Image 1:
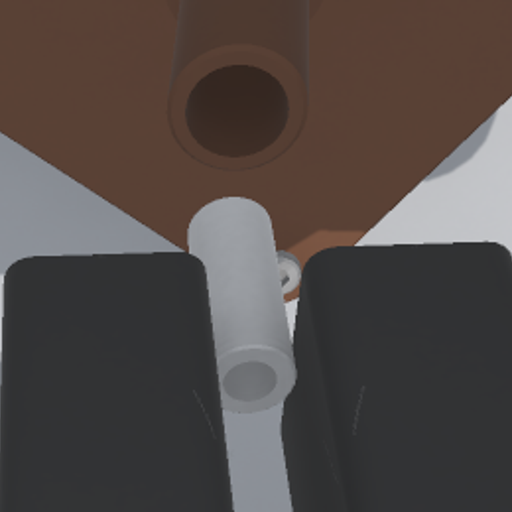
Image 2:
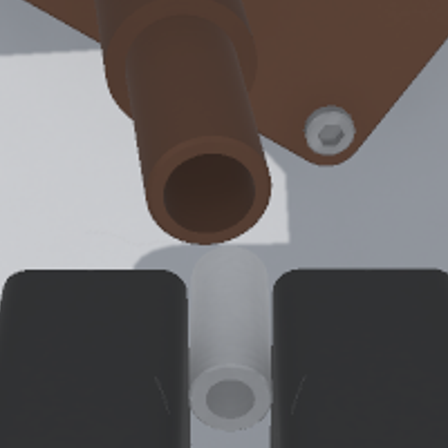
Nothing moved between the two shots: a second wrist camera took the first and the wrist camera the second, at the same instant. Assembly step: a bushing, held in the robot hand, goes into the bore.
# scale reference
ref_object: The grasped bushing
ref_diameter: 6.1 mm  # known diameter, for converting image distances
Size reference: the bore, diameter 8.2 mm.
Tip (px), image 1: (229, 231)
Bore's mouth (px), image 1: (236, 112)
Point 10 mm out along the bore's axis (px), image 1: (232, 180)
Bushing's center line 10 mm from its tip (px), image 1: (241, 319)
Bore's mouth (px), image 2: (209, 194)
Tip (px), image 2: (229, 278)
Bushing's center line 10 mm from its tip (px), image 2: (230, 348)
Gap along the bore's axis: 1.5 cm
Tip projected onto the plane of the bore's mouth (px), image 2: (208, 182)
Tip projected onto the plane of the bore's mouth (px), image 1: (236, 125)

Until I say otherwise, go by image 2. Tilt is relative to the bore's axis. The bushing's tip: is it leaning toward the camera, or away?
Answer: away

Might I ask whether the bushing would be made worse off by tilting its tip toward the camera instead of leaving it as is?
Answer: No

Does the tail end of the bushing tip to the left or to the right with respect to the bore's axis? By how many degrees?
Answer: 6° left

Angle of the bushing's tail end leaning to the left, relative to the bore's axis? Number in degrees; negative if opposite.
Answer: 6

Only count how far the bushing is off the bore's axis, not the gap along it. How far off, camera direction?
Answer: 1 mm too close to the camera.
